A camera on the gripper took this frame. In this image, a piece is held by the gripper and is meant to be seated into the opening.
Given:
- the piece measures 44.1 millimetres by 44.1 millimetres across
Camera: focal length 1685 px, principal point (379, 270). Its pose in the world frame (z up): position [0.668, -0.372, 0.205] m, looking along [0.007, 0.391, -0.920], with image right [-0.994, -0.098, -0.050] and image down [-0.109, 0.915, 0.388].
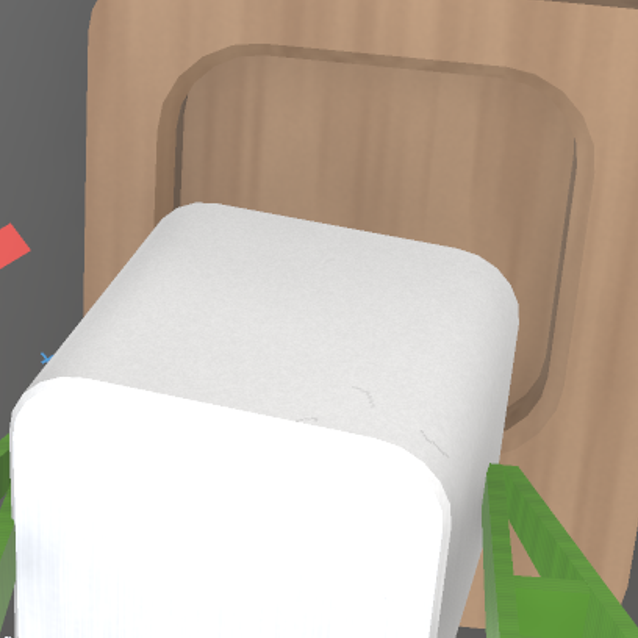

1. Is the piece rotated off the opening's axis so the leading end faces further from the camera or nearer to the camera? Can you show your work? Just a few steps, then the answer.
Leading end at (323, 386)
30 mm back along its center line: (248, 535)
If it were straight, that would be at (300, 517)
The difference has a component of 28.9 px further from the camera
At about 8.28 px/mm, that's 28.9 / 8.28 = 3.5 mm
Its rear end leans asin(3.5 / 30) = 7° that way, so its leading end points nearer to the camera
Answer: nearer

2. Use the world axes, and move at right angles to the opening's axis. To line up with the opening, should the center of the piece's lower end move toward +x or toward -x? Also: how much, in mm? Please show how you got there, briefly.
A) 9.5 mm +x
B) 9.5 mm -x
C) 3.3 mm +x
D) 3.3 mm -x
Move to the right ≈ 2.6 mm, along [-1.00, 0.06, 0.00]
Move further from the camera ≈ -11.6 mm, along [0.06, 1.00, 0.00]
x: 2.6 × -1.0 + -11.6 × 0.06 = -3.3 mm
Answer: D

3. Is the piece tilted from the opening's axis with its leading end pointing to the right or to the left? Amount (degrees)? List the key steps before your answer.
Leading end at (323, 386)
30 mm back along its center line: (248, 535)
If it were straight, that would be at (300, 517)
The difference has a component of 48.8 px to the left
At about 9.66 px/mm, that's 48.8 / 9.66 = 5.1 mm
Its rear end leans asin(5.1 / 30) = 10° that way, so its leading end points to the right
Answer: 10° right

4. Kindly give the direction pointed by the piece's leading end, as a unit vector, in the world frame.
[-0.17, -0.11, -0.98]

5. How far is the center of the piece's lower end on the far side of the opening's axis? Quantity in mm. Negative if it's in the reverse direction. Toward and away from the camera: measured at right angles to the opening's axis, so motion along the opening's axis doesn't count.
11.6

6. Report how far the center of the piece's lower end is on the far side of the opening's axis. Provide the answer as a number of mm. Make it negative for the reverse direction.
11.6

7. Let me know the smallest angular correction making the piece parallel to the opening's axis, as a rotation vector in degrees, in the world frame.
[6, -10, 0]

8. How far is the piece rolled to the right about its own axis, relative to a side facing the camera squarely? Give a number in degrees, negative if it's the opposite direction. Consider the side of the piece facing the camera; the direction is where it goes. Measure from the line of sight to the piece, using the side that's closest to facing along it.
-18

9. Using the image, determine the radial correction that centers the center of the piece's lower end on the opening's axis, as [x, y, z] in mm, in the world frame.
[-3.2, -11.4, 0.0]

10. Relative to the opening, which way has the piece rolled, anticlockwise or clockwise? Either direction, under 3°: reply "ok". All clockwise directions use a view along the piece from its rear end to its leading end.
ok

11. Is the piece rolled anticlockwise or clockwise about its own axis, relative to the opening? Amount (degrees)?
1° clockwise

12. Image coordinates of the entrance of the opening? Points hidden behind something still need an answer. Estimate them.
(365, 261)

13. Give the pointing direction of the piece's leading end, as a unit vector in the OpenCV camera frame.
[0.23, -0.46, 0.86]

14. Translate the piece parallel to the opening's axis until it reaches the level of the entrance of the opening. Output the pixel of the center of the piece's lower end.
(331, 341)
